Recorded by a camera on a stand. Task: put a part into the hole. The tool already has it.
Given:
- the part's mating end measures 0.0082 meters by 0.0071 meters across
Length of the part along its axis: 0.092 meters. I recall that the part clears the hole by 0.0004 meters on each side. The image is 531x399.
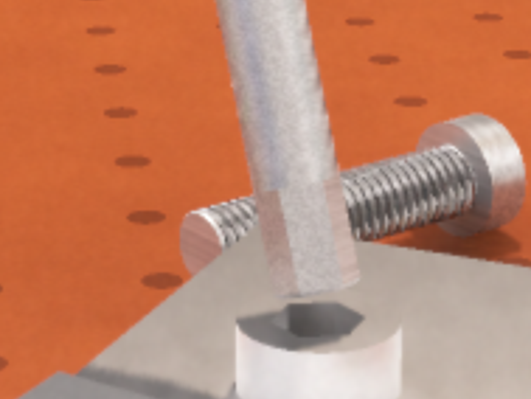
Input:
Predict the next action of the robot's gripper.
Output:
Tilt the part's top 11.9° right and 17.5° towards the camera, pivoting on its bottom. Then slide it straight in.
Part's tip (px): (318, 291)
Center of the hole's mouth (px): (318, 319)
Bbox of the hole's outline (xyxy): [272, 302, 364, 337]
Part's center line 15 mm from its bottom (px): (286, 130)
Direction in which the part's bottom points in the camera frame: [0.19, 0.98, -0.08]
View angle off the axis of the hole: 66.9°
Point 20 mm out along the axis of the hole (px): (319, 111)
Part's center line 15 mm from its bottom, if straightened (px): (319, 136)
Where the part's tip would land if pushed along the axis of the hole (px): (318, 319)
